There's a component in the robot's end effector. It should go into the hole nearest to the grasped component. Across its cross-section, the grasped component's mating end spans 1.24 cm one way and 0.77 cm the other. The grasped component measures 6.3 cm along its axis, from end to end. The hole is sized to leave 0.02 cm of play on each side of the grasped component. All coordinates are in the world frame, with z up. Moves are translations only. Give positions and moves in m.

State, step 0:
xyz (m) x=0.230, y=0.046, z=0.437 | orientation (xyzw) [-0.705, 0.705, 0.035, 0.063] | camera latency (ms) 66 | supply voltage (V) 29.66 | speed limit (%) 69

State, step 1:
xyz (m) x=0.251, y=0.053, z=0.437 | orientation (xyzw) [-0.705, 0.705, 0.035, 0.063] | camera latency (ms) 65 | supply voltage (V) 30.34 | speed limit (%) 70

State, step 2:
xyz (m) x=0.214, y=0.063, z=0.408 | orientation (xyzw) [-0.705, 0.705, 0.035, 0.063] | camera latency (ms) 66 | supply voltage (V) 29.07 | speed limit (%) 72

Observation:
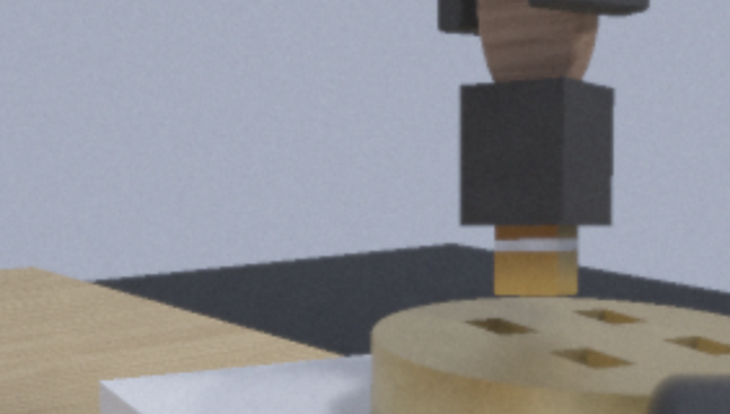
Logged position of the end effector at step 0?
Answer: x=0.230, y=0.046, z=0.437

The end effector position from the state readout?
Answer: x=0.214, y=0.063, z=0.408
